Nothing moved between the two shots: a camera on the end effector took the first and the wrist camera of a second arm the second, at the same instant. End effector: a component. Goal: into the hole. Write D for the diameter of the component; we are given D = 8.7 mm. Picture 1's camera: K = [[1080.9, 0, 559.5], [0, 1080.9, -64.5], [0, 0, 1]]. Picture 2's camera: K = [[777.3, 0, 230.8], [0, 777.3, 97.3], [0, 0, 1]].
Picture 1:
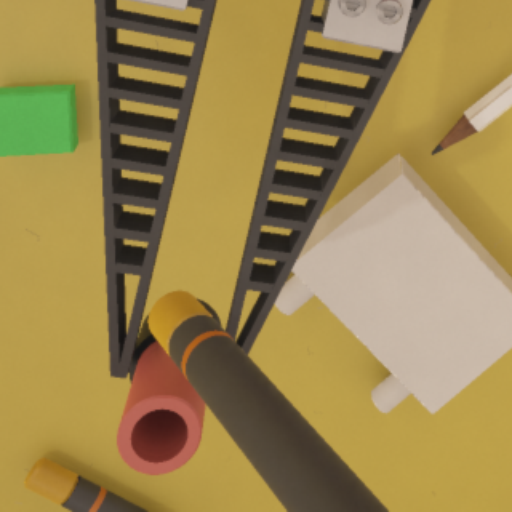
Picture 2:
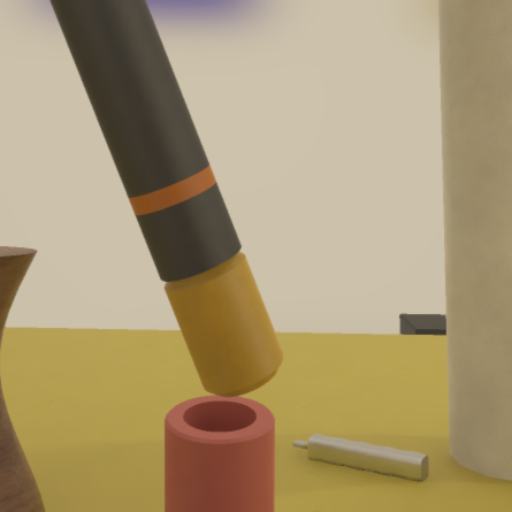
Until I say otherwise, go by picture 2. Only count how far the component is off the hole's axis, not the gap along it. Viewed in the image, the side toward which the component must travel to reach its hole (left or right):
Left
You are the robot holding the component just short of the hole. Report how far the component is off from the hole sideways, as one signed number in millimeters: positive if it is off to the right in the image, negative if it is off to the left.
+3 mm
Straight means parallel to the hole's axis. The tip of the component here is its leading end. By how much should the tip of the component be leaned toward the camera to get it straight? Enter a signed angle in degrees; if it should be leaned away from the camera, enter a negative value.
2°
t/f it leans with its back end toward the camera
true
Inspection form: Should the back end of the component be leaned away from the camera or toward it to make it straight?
The back end should be leaned 2° away from the camera.
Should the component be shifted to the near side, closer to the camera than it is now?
No
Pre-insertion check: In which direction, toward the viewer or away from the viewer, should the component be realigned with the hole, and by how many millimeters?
Away from the viewer, 29 mm
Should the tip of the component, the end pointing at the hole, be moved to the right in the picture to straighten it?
No
